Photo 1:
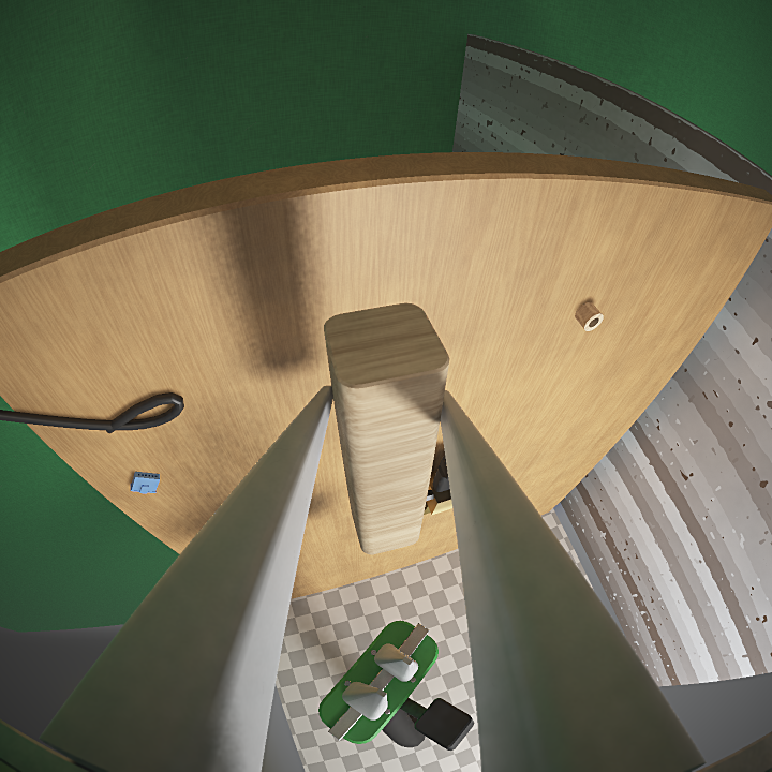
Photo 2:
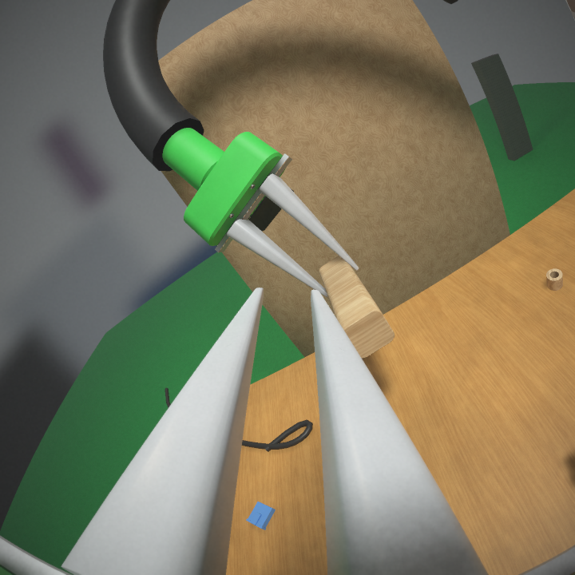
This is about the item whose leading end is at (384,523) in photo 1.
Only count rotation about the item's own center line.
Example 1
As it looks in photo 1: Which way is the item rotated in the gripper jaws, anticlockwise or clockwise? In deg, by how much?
Anticlockwise, 17 deg

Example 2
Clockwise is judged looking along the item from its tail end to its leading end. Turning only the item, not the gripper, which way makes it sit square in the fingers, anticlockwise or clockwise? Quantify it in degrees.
Clockwise, 17 deg

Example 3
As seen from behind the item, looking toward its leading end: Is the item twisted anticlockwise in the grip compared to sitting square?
Yes
